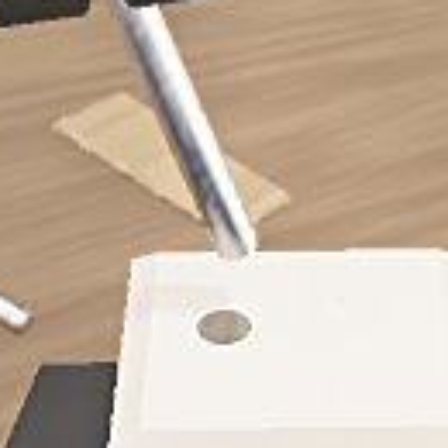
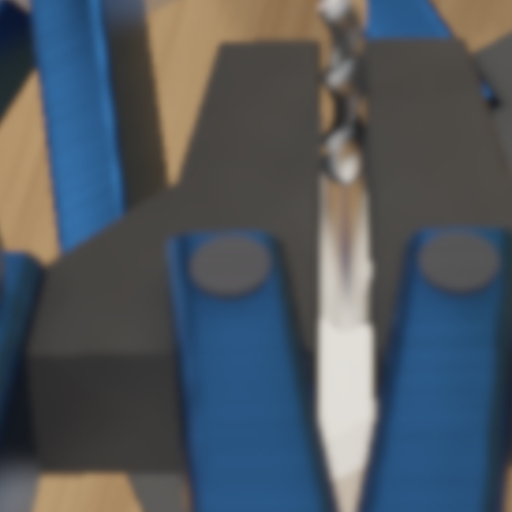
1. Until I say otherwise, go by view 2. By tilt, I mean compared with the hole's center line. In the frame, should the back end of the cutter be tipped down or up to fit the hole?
down
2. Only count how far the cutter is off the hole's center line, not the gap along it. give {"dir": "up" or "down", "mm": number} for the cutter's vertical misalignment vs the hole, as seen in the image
{"dir": "down", "mm": 2.6}
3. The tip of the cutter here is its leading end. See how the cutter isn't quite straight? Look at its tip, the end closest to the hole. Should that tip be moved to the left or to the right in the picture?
Right
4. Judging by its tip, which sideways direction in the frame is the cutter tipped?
Left
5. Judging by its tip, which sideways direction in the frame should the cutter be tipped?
Right
